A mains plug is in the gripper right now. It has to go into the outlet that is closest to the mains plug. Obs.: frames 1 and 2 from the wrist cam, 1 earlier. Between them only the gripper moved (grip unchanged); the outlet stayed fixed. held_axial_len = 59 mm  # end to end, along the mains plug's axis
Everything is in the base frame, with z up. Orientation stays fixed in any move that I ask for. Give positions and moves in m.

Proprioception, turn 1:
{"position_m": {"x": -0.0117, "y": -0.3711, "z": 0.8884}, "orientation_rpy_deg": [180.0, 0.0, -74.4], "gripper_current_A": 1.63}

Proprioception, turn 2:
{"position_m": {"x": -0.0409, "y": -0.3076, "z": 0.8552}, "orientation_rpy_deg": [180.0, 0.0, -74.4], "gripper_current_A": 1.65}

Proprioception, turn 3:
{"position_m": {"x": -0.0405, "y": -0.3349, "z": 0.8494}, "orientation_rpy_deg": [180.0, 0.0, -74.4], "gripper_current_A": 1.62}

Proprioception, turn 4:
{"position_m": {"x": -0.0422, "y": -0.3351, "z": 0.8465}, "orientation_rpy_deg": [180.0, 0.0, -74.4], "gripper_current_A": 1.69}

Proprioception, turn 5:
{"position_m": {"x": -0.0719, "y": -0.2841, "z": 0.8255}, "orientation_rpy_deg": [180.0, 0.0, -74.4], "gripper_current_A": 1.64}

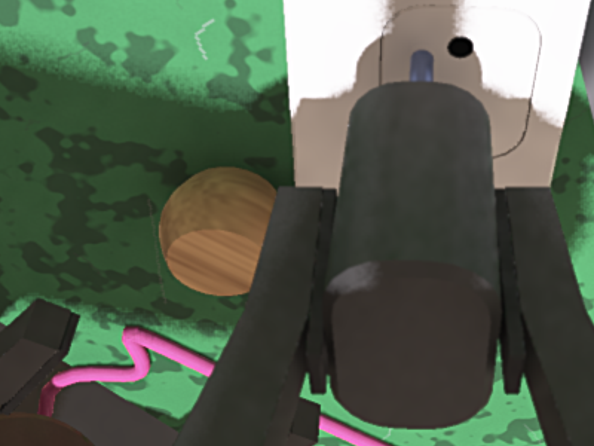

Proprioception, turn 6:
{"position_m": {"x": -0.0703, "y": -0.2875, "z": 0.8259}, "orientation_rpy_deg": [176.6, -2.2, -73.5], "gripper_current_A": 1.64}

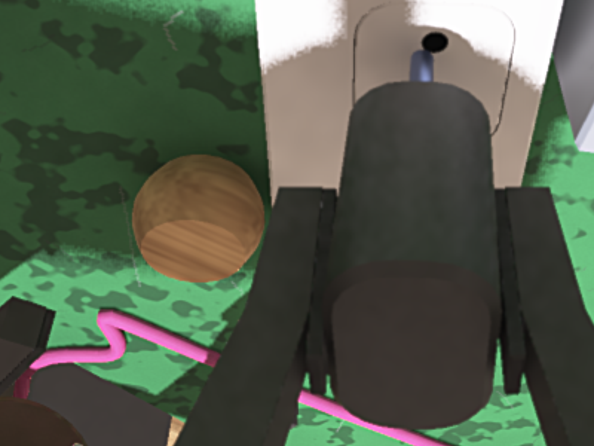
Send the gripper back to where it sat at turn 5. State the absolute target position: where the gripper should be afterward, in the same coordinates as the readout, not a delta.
{"x": -0.0719, "y": -0.2841, "z": 0.8255}
